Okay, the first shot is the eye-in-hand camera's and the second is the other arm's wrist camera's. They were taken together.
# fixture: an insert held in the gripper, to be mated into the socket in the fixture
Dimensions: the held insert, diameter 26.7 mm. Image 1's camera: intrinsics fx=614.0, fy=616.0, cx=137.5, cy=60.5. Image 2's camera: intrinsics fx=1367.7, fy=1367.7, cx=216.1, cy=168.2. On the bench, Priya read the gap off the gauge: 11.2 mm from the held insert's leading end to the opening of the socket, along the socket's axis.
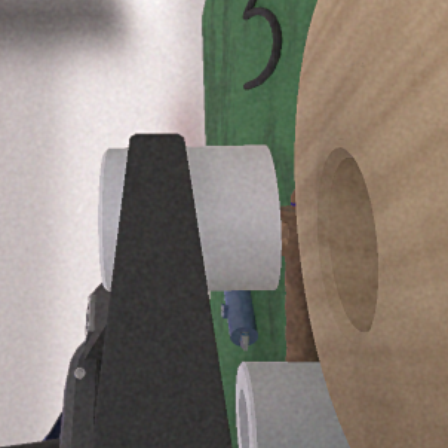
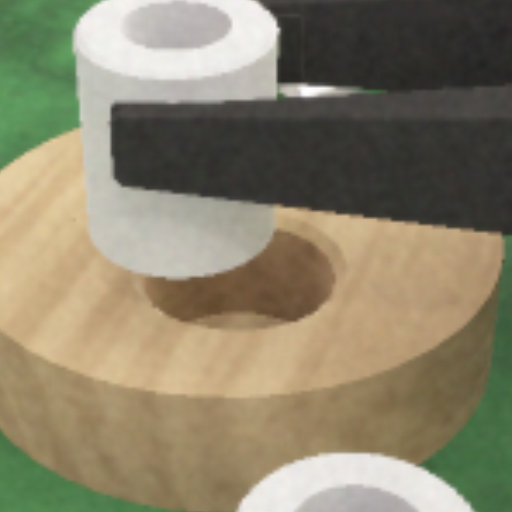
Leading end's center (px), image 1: (268, 215)
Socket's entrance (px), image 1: (343, 241)
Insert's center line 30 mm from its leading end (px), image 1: (111, 217)
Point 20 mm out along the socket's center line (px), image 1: (228, 240)
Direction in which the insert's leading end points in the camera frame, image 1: [1.00, -0.03, -0.05]
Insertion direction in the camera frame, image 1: [1.00, 0.01, -0.01]
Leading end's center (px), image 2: (182, 221)
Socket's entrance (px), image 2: (238, 265)
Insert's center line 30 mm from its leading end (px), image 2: (176, 33)
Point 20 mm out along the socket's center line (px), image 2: (238, 149)
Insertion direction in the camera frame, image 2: [0.01, 0.87, 0.50]
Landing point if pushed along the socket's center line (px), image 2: (183, 286)
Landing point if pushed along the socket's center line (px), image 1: (327, 216)

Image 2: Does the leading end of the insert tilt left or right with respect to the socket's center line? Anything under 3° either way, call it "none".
none

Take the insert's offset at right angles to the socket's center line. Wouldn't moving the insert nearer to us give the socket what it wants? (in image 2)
No

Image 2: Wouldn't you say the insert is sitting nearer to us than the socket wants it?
Yes

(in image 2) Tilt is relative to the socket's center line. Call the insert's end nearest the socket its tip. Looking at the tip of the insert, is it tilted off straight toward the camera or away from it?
Away

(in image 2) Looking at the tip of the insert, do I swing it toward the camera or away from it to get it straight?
Toward

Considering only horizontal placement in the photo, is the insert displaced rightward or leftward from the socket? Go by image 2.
It's displaced leftward.

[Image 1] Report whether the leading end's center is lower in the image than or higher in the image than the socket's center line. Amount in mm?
Higher, 4.4 mm

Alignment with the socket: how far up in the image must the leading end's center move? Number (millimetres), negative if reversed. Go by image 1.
-4.4

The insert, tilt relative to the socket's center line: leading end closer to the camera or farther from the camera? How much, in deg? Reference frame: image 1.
Closer, 2°

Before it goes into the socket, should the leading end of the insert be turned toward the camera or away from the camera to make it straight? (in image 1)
away
